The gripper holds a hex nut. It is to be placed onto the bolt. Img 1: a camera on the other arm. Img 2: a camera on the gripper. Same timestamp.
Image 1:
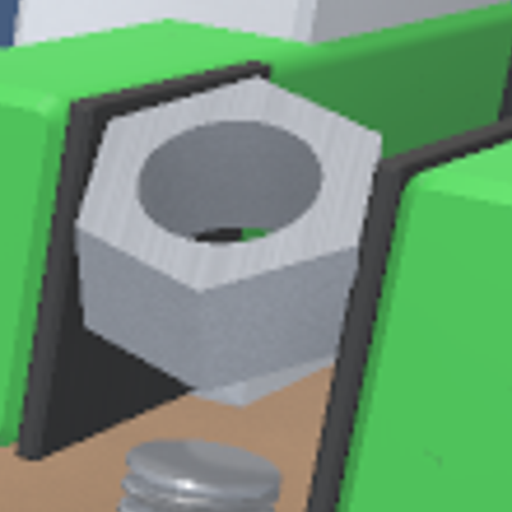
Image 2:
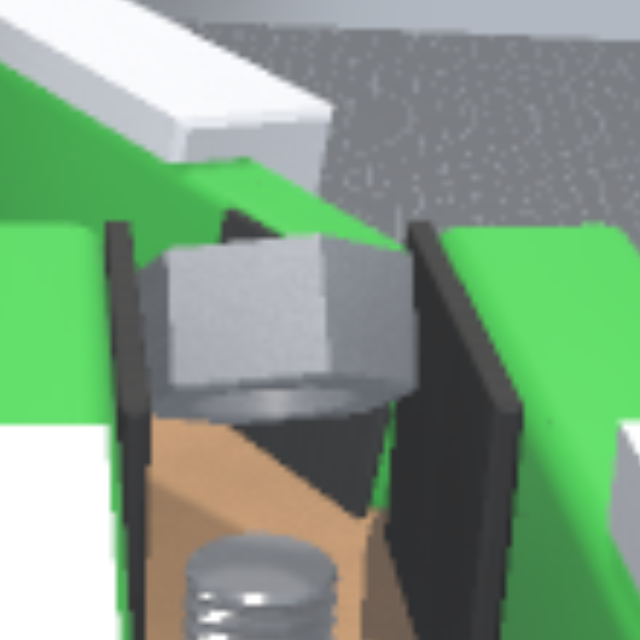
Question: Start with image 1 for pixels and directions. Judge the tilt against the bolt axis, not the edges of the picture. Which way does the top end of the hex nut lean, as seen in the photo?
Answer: Left
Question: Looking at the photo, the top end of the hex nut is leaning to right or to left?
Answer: left
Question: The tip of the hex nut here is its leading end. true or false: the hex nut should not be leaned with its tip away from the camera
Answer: true
